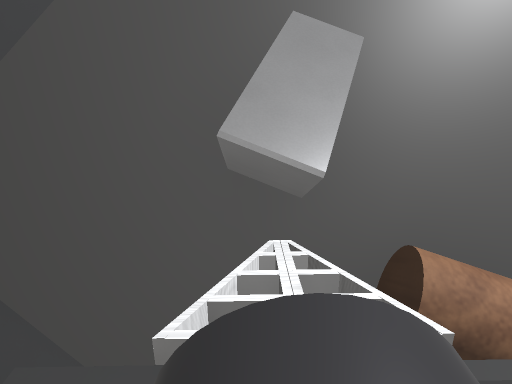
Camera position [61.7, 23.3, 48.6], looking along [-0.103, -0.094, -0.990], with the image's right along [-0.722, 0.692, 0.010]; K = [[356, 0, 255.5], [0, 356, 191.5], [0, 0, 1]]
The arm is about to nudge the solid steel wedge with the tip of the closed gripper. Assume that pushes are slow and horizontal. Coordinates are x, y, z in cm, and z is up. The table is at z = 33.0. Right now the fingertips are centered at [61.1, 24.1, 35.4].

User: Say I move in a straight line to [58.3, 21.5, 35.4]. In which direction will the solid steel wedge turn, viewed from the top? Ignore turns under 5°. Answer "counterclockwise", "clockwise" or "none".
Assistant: none
